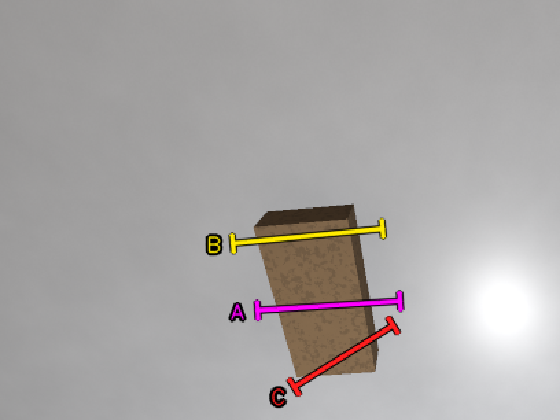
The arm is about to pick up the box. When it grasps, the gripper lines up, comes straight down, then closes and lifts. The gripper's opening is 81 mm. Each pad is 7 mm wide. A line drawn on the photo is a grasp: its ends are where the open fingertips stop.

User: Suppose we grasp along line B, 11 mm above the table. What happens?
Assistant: It's held firmly, and lifts cleanly.
